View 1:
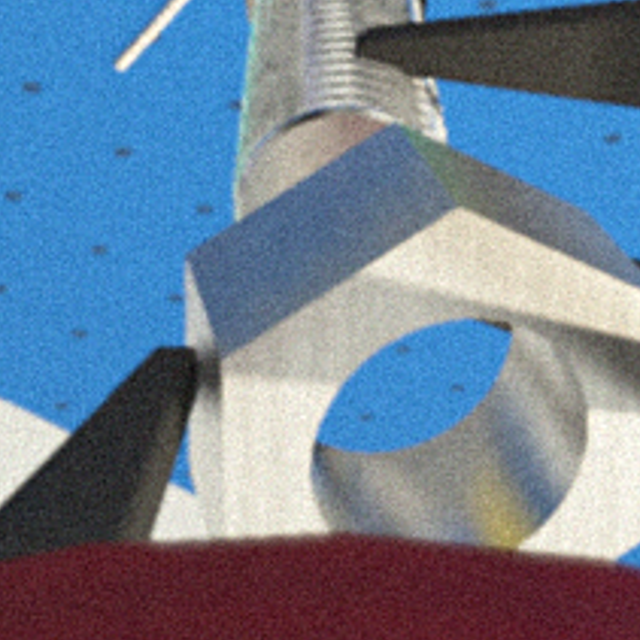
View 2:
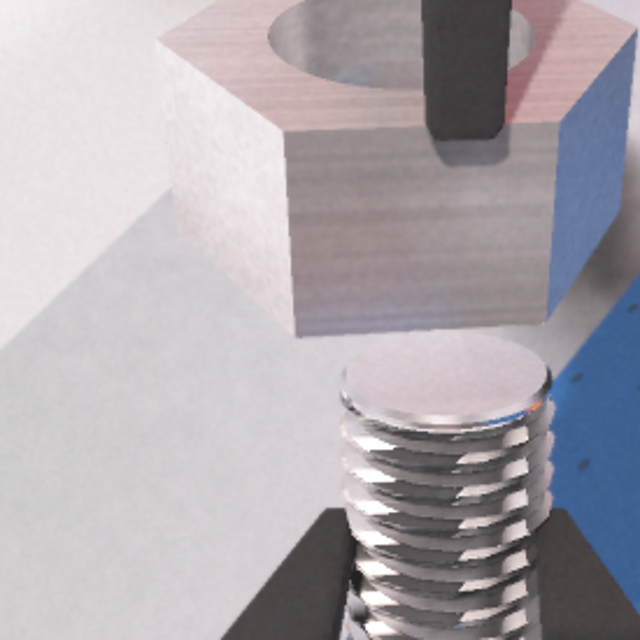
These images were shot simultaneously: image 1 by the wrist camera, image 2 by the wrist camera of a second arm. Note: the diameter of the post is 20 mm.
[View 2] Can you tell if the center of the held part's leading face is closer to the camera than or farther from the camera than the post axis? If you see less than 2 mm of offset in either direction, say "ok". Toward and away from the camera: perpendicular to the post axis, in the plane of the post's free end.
Closer

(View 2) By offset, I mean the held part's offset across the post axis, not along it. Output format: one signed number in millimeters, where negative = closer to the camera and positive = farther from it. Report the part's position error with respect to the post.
-4

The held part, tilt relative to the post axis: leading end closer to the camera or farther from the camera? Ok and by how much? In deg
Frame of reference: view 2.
12° farther

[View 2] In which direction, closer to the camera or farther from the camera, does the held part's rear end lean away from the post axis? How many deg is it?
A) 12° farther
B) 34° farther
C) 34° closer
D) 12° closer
D

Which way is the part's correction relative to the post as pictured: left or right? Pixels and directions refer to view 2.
Right

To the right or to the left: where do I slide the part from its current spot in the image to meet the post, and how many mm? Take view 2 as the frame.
To the right, 4 mm
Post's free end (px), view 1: (346, 213)
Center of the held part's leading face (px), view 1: (391, 338)
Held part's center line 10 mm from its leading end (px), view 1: (425, 401)
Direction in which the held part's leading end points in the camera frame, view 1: [-0.30, -0.30, 0.91]
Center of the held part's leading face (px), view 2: (402, 223)
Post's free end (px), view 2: (446, 370)
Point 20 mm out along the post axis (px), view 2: (446, 157)
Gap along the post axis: 15 mm
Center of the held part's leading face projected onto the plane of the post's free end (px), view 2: (405, 388)
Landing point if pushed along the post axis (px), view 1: (383, 255)

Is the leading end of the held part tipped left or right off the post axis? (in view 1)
Left
